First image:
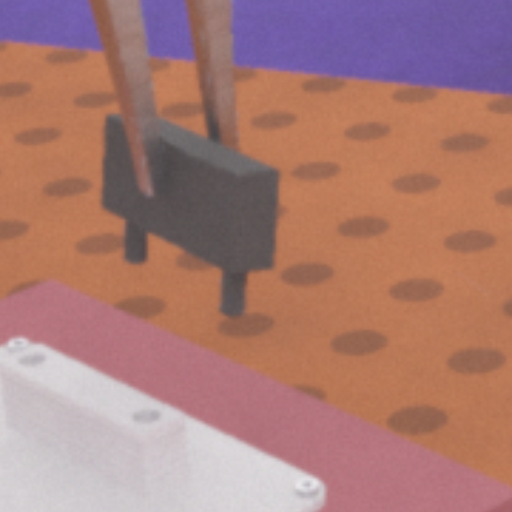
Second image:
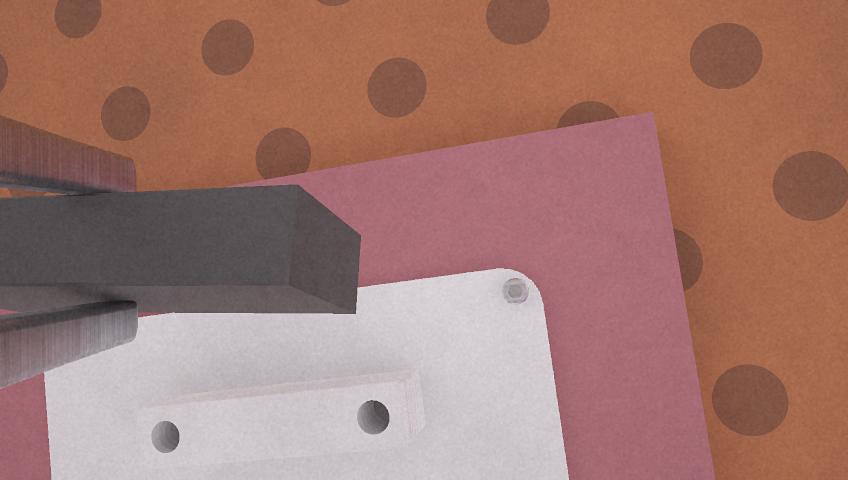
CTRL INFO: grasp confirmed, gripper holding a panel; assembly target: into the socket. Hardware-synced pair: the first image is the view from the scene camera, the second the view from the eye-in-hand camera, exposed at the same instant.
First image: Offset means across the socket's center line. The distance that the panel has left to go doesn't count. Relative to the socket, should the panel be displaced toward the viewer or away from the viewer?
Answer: Toward the viewer
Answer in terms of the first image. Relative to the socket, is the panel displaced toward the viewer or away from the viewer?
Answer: Away from the viewer
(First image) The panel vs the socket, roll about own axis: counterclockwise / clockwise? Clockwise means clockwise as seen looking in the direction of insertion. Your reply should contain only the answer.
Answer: clockwise
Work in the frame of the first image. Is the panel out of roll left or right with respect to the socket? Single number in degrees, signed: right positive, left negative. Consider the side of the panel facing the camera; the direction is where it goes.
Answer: -7
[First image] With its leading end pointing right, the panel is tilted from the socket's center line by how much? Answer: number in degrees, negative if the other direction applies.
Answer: -9
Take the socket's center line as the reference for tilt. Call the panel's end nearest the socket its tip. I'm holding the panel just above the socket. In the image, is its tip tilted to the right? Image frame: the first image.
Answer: No
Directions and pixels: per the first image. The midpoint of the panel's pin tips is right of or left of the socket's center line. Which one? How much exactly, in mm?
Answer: right, 25.0 mm
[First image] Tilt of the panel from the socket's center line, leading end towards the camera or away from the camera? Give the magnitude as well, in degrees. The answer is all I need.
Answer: towards, 7 degrees
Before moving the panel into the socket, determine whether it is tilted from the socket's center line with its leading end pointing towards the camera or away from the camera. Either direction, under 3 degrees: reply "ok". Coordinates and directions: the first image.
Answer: towards
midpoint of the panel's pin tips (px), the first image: (182, 286)
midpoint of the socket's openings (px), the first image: (88, 387)
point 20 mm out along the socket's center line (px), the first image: (78, 310)
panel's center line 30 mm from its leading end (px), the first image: (188, 166)
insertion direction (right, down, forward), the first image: [0.07, 0.94, 0.35]
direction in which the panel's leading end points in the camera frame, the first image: [-0.07, 0.97, 0.21]
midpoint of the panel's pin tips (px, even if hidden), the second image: (221, 289)
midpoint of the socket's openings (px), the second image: (265, 427)
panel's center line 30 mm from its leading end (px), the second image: (103, 250)
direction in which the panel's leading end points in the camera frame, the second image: [0.22, 0.25, 0.94]
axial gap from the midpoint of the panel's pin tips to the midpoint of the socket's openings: 16.6 mm
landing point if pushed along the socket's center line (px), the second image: (262, 288)
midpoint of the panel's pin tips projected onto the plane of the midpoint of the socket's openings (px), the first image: (189, 348)
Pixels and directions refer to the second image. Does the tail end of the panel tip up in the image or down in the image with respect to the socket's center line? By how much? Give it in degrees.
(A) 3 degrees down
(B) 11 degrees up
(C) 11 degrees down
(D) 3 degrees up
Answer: B
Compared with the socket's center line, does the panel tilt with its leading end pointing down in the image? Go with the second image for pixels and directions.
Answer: yes
